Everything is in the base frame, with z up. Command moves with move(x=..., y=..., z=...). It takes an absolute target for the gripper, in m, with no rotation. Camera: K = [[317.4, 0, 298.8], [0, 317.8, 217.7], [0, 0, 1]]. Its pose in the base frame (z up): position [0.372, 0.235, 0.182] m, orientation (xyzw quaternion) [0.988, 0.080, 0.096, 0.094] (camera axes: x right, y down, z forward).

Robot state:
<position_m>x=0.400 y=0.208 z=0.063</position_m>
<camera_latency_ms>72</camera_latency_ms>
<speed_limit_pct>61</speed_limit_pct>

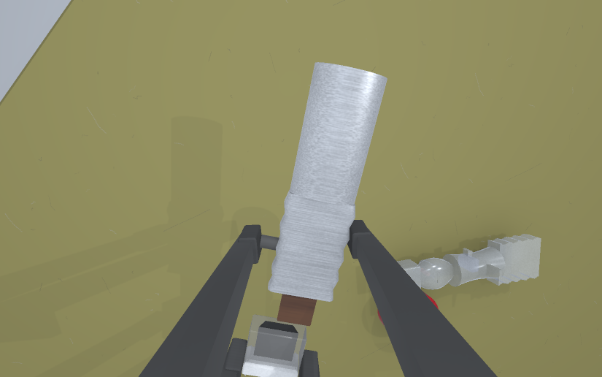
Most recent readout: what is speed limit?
61%
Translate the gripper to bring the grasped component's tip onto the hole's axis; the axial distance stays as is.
move(x=0.395, y=0.208, z=0.059)
